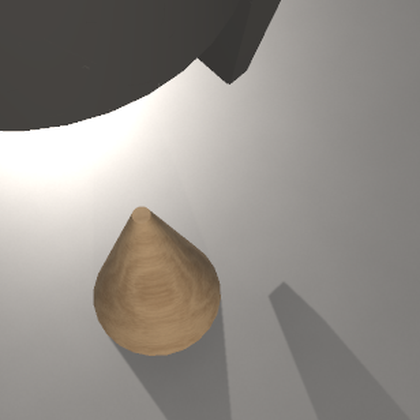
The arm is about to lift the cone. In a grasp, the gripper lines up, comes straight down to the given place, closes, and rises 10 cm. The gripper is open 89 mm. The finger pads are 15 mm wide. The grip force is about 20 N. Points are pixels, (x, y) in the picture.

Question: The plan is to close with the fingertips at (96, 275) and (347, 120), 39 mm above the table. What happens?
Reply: It's held firmly, and lifts cleanly.
